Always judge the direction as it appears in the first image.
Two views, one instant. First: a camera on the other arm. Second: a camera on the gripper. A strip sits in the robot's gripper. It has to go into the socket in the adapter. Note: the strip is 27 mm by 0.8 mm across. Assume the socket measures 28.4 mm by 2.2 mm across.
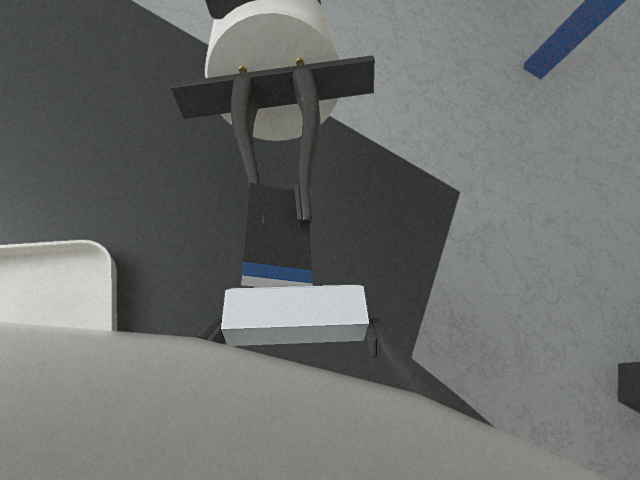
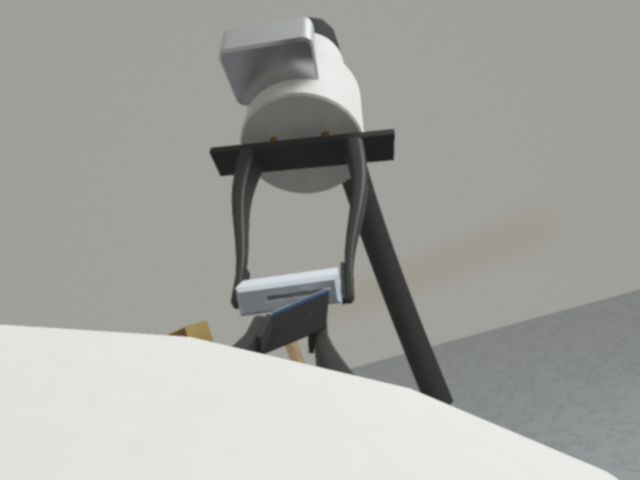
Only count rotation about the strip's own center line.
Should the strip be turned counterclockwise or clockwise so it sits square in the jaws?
Counterclockwise
